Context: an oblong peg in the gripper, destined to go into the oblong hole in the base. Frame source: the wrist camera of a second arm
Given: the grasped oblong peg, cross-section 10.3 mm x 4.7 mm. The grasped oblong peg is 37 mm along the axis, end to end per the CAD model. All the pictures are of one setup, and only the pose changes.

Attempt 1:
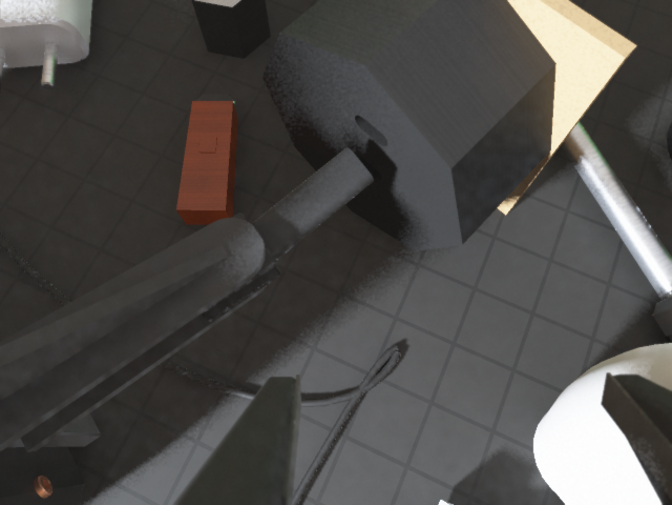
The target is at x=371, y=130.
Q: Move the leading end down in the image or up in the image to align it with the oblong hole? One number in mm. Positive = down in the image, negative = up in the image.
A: -4.0
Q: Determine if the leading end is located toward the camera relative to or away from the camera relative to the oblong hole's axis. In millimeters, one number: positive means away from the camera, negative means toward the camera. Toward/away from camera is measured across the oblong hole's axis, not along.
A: 1.1
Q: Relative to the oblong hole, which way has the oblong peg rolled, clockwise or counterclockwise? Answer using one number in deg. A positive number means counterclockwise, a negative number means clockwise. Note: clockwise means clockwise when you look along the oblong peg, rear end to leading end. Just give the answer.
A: -16
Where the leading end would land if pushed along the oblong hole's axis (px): x=380, y=144
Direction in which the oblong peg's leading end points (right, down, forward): [0.77, -0.63, 0.11]
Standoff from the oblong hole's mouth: 7.4 mm

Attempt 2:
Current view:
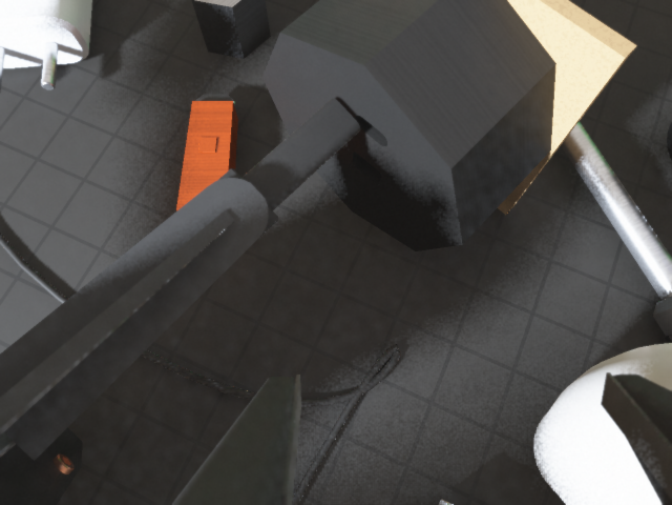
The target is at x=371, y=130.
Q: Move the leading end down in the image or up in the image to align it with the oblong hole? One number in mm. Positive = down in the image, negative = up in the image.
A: 6.9
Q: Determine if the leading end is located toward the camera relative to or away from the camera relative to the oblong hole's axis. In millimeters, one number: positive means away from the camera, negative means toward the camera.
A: 2.0
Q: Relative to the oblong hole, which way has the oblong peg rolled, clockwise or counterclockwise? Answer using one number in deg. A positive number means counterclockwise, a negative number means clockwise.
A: -18
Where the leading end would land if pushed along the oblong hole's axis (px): x=349, y=111
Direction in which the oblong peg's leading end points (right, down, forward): [0.69, -0.68, 0.24]
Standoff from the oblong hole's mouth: 1.4 mm

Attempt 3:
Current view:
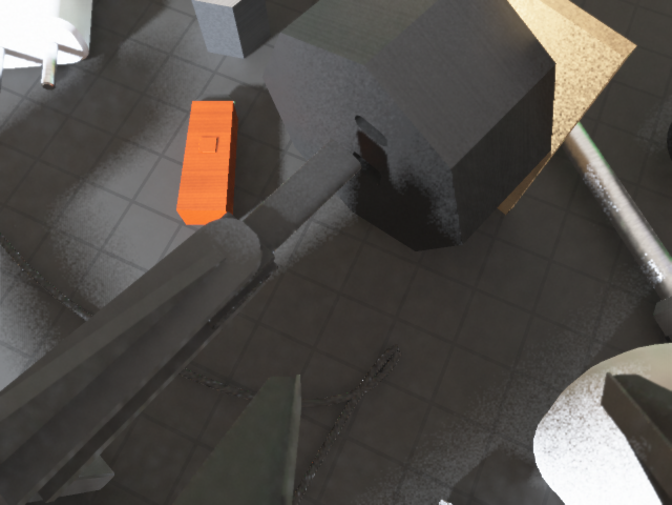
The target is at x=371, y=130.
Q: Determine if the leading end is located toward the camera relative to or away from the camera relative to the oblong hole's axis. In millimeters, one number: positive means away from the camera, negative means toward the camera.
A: 1.4
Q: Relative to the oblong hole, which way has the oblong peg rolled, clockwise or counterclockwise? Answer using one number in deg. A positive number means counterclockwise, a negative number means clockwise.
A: 0
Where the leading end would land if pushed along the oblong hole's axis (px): x=369, y=132
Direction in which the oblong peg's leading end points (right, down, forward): [0.69, -0.68, 0.23]
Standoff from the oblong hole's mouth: 8.2 mm

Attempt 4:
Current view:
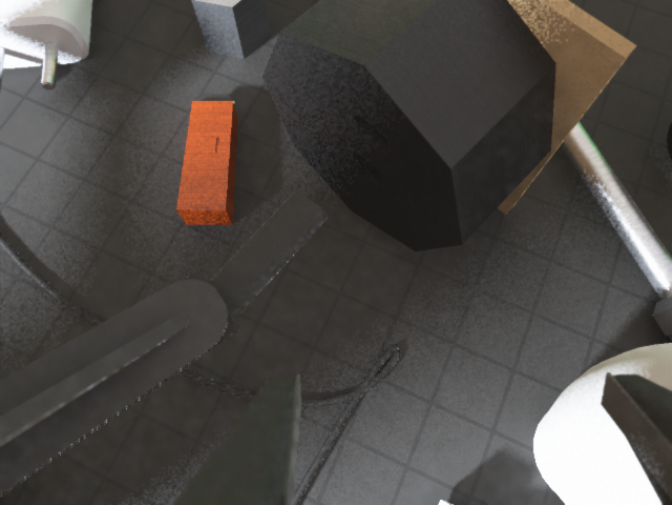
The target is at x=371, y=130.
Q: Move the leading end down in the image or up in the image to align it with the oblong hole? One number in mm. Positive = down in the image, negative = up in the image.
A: -3.1
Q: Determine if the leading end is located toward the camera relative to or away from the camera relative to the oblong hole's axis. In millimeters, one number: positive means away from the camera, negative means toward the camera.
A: 2.2
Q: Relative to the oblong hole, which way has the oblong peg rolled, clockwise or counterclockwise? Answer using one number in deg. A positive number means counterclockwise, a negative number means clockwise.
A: 5
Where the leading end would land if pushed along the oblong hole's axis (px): x=376, y=143
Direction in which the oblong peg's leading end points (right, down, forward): [0.64, -0.72, 0.26]
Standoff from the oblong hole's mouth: 22.7 mm

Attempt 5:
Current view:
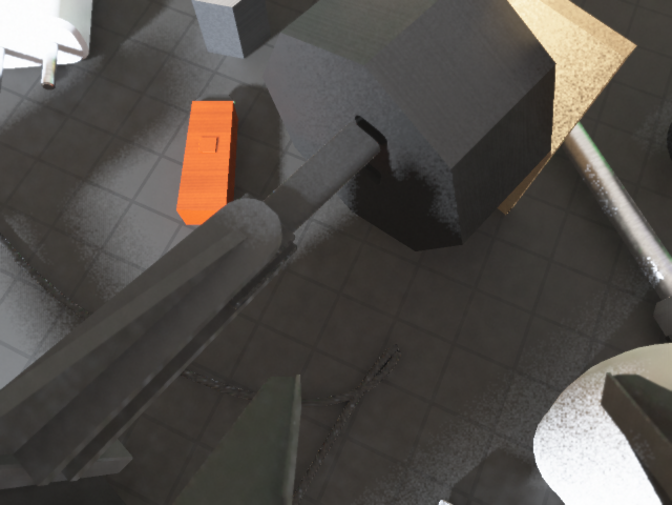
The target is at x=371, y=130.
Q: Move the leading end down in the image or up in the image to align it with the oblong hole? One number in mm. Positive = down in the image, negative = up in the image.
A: 0.0
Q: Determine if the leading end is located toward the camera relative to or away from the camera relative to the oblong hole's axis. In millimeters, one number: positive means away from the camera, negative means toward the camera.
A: 0.0
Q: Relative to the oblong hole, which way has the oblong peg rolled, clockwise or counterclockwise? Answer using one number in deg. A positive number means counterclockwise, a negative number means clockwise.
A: 0
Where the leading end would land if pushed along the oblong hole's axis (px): x=371, y=130
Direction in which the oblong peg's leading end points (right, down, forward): [0.69, -0.68, 0.24]
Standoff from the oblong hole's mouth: 2.4 mm

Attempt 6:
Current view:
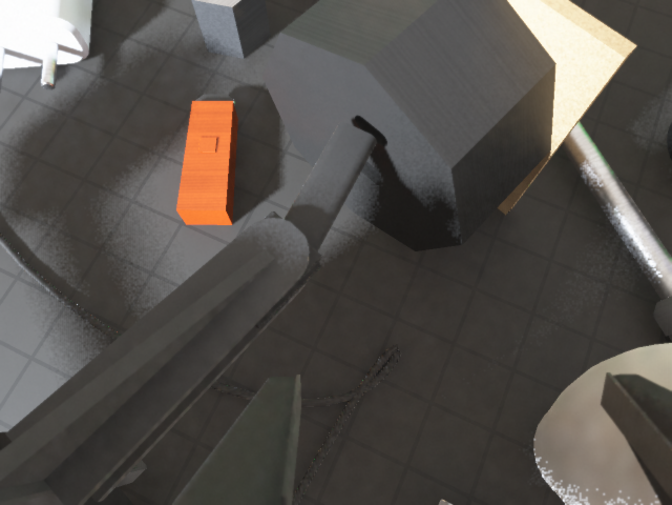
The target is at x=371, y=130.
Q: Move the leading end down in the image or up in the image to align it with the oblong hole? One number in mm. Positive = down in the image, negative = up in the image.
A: 1.7
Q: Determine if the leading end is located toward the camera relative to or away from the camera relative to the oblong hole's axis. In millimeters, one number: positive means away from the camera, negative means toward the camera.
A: 0.8
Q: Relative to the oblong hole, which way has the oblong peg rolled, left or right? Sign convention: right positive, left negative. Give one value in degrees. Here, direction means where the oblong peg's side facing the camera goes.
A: 3
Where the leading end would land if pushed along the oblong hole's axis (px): x=365, y=126
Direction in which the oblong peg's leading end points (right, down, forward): [0.45, -0.85, 0.28]
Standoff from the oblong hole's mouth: 2.7 mm

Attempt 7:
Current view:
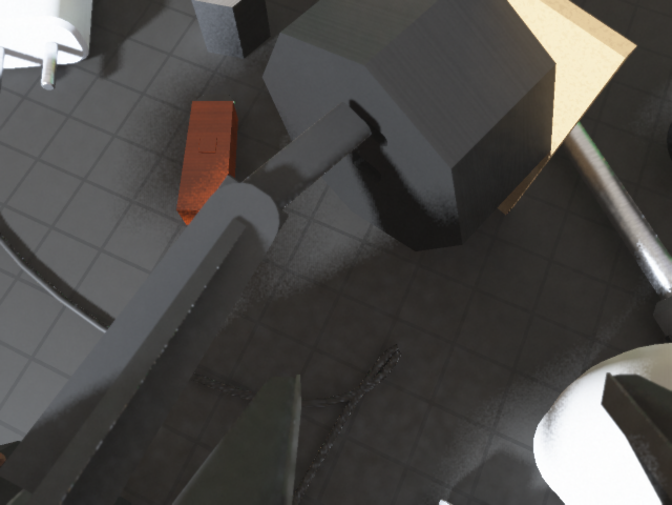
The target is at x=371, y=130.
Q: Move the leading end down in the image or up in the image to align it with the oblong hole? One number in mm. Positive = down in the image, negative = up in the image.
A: 4.5
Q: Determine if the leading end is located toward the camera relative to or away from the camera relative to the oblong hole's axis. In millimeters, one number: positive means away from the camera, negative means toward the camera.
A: -3.8
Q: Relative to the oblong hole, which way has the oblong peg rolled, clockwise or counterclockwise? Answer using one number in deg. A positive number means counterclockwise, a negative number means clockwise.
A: -7
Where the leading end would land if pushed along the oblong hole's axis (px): x=363, y=111
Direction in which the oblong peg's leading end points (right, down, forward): [0.72, -0.65, 0.25]
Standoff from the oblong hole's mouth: 2.9 mm

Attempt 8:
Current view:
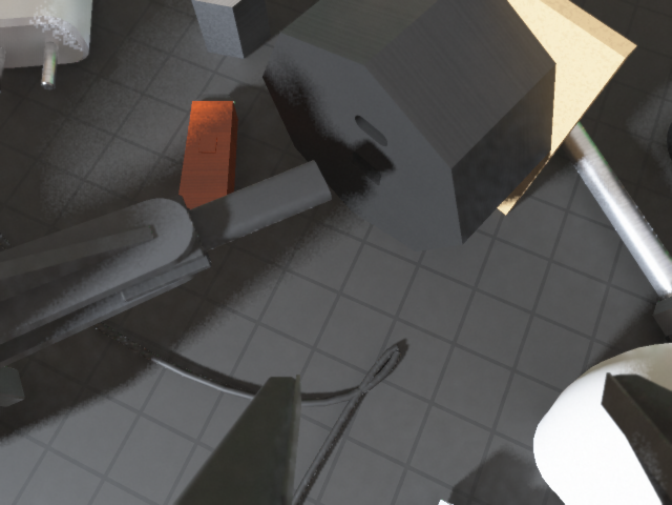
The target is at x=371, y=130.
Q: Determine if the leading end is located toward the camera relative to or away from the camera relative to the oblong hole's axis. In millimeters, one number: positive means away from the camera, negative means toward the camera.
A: -2.5
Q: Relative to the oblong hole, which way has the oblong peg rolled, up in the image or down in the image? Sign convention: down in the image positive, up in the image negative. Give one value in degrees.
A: 0
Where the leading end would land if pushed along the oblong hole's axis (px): x=376, y=129
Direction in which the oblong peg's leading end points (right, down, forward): [0.91, -0.39, 0.14]
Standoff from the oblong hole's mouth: 18.2 mm
